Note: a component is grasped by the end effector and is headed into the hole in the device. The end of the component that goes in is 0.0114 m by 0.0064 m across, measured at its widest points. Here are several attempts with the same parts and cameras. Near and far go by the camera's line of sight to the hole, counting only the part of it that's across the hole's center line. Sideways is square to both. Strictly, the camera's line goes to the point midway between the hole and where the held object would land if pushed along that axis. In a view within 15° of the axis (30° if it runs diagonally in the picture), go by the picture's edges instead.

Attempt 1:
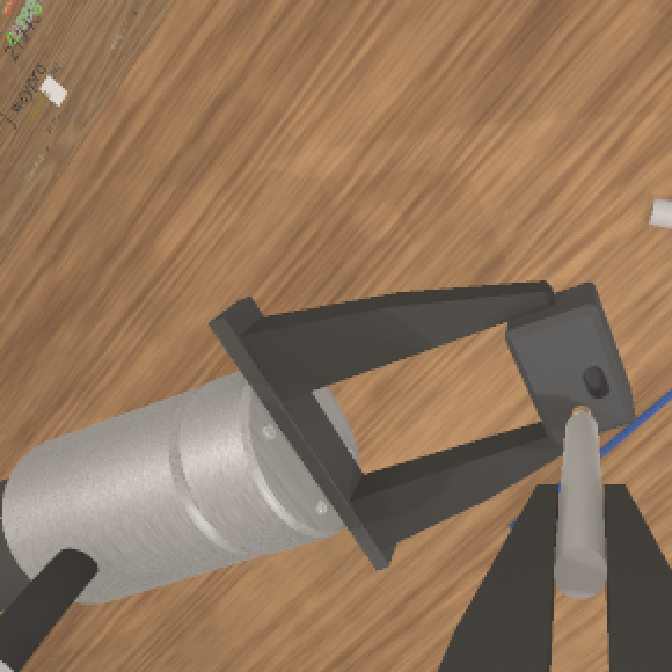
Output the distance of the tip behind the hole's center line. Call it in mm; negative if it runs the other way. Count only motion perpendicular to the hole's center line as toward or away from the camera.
13
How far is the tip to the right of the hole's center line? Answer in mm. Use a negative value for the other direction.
-5
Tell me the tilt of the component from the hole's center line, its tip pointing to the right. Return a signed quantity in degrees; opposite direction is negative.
1
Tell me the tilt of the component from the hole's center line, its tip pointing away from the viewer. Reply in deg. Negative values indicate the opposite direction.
2
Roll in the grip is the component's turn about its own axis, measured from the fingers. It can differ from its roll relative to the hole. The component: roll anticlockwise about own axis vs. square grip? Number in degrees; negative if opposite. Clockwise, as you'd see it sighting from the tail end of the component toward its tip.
0
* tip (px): [581, 420]

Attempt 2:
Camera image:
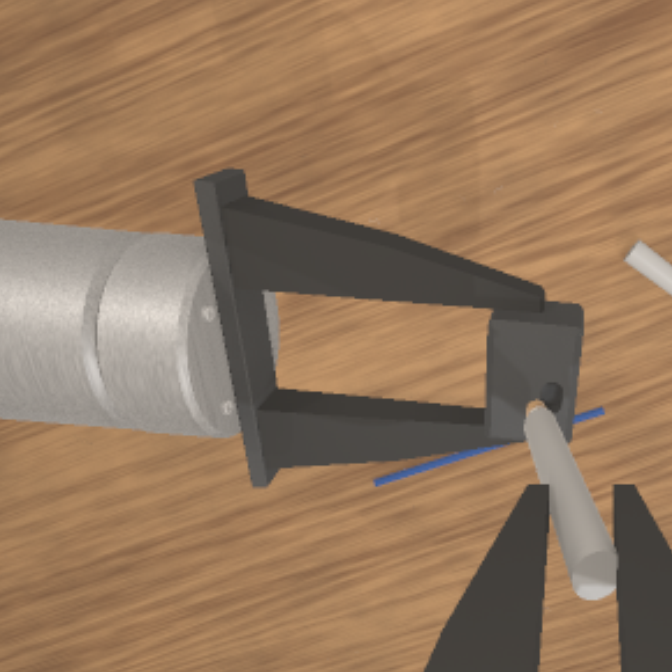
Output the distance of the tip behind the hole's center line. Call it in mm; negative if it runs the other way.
3
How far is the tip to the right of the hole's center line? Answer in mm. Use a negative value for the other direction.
-5
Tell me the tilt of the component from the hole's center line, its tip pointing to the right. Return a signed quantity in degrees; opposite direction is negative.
-15
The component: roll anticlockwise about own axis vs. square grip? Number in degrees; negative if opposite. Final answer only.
0
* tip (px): [535, 414]

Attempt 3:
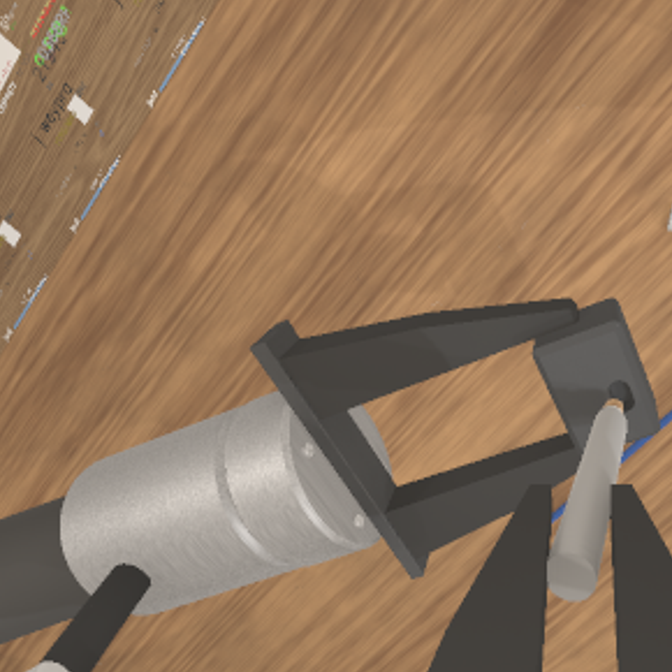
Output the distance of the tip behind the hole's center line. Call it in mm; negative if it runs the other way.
3
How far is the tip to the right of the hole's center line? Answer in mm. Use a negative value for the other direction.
-3
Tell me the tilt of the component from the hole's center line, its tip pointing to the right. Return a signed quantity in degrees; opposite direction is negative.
10
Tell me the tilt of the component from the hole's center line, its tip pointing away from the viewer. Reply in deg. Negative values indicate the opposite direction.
0
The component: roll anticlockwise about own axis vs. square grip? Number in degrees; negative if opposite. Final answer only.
0
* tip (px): [613, 413]

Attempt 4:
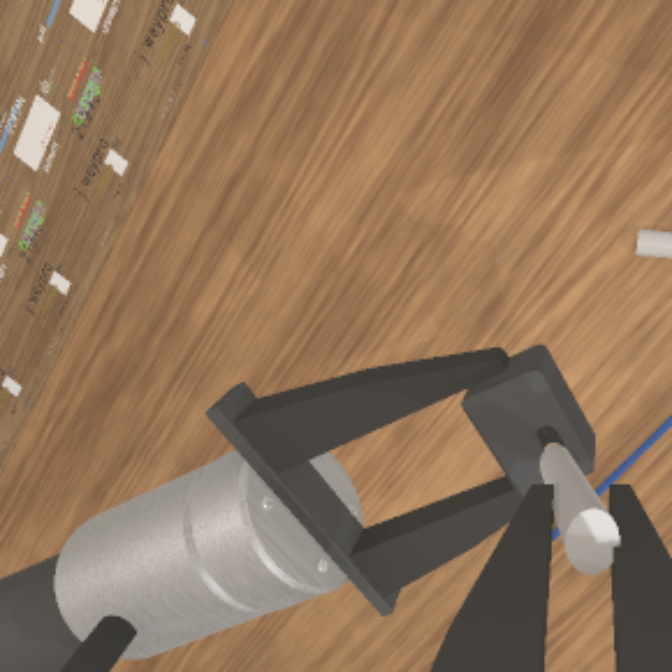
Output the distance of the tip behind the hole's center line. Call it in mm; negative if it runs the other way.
2
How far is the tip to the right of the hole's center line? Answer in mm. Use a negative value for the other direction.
2
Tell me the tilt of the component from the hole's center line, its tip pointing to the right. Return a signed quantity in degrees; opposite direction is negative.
-9
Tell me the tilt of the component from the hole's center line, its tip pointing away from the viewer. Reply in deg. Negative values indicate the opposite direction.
21
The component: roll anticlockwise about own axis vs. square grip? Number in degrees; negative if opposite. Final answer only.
1
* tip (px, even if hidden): [553, 458]

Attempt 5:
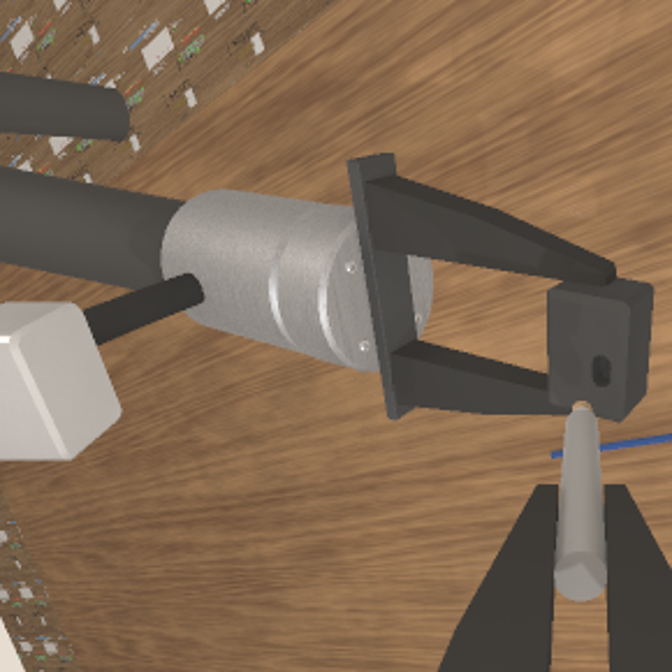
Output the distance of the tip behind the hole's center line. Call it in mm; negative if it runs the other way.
7
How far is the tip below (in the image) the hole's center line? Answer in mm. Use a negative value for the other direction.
6
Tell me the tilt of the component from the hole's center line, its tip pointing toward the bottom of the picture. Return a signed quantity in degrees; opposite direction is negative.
-21
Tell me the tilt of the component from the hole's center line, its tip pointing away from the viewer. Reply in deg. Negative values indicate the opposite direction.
18
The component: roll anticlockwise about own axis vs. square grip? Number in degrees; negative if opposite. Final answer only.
0
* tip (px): [581, 415]
